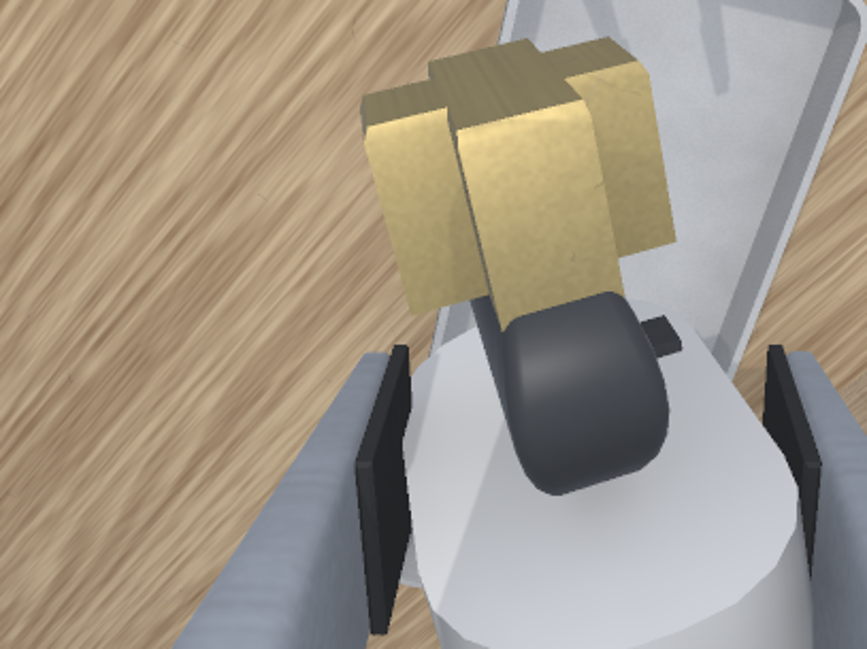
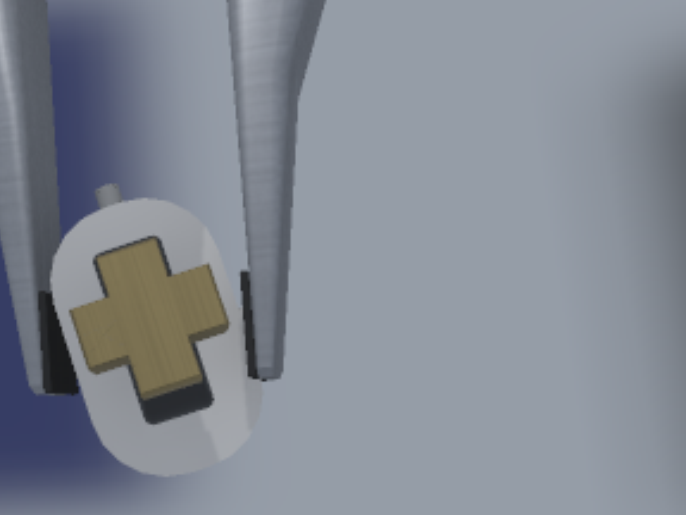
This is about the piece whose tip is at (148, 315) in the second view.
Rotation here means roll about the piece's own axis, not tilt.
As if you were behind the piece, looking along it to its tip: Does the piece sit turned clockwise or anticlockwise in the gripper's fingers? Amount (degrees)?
Clockwise, 14°

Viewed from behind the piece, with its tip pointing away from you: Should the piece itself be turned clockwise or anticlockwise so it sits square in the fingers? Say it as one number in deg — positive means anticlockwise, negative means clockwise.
14
